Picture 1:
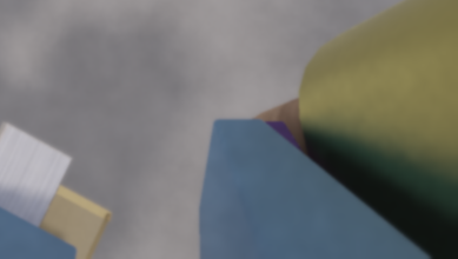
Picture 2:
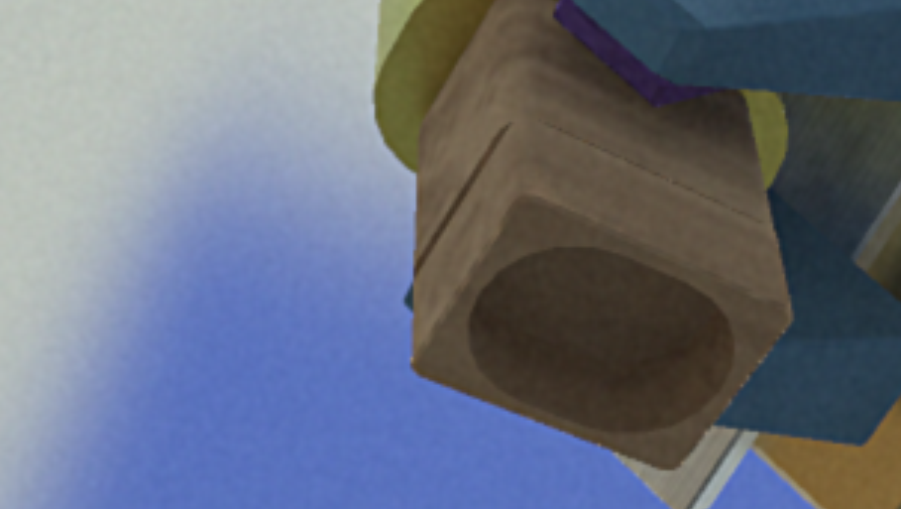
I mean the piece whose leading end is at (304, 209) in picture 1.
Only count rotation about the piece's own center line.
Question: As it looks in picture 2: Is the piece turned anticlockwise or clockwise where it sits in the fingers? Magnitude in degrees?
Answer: Clockwise, 4°

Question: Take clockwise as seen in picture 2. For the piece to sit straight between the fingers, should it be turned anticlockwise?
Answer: Yes

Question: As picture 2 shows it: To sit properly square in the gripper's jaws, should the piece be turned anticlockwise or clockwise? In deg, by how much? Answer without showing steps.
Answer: Anticlockwise, 4°

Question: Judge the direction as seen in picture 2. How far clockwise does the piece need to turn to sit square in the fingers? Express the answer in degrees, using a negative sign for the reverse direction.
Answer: -4
